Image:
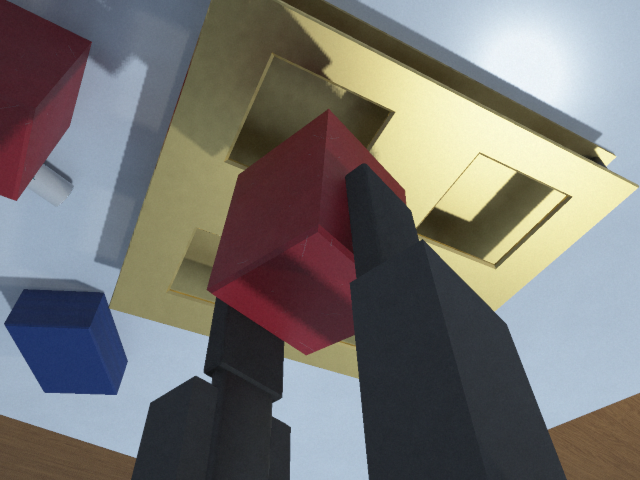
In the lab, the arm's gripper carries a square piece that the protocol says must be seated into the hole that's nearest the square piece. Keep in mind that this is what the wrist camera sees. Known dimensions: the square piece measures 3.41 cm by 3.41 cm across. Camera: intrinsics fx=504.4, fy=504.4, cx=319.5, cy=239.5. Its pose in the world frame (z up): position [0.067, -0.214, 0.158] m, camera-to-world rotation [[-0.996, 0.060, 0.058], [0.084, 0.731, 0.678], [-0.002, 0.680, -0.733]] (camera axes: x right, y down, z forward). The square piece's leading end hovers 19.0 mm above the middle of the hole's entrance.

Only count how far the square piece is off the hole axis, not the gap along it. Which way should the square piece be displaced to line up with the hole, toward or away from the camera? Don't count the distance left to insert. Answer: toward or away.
toward

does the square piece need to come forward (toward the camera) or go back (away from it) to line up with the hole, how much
forward, 2 mm

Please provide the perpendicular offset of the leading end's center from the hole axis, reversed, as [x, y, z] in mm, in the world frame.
[4.6, -2.9, 0.0]

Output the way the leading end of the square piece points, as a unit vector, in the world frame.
[-0.06, -0.04, -1.00]

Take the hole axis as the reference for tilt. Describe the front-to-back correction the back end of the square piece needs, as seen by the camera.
Leaning toward the camera

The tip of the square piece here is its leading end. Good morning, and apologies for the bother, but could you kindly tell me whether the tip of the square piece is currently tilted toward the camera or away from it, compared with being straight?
Toward

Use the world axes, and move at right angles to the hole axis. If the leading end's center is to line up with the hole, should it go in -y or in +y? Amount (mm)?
3 mm -y

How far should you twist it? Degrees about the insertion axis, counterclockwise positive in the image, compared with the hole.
+22.5

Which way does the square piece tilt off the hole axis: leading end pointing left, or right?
Right

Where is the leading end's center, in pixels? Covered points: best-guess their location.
(322, 180)

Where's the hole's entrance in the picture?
(306, 137)

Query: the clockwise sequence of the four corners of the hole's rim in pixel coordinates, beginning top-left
(273, 57), (391, 113), (332, 202), (227, 160)

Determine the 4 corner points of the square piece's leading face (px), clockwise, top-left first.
(243, 173), (328, 111), (400, 187), (316, 235)

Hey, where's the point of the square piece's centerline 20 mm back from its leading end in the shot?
(317, 228)

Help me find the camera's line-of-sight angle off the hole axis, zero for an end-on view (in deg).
31.4

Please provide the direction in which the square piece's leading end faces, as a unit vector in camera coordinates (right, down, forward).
[0.06, -0.71, 0.70]

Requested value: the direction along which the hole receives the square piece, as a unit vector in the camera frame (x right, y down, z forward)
[0.00, -0.68, 0.73]

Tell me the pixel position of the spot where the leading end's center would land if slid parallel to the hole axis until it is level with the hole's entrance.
(321, 144)

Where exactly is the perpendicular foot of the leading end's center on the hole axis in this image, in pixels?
(304, 173)
